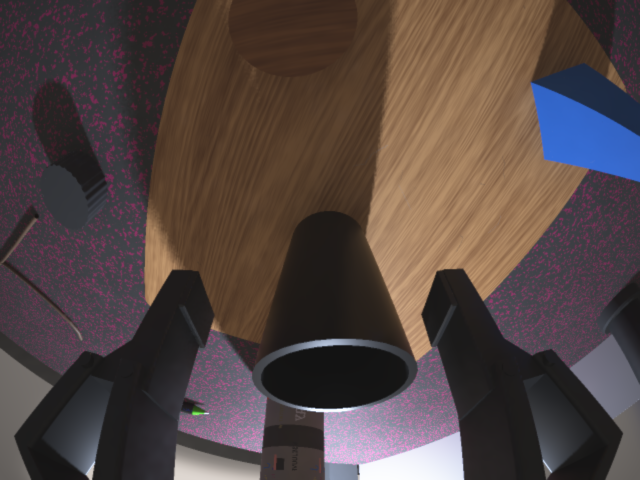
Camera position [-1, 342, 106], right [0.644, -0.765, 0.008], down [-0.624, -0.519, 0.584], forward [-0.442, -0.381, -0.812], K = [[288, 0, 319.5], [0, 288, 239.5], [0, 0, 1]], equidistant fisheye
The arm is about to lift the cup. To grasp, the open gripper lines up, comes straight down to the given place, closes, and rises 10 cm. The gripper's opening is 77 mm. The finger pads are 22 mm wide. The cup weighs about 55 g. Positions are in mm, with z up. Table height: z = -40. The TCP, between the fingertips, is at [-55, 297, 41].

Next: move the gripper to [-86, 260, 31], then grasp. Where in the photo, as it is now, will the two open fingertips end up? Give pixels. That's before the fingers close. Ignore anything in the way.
[255, 347] and [413, 344]

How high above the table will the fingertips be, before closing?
71 mm

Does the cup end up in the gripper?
Yes.
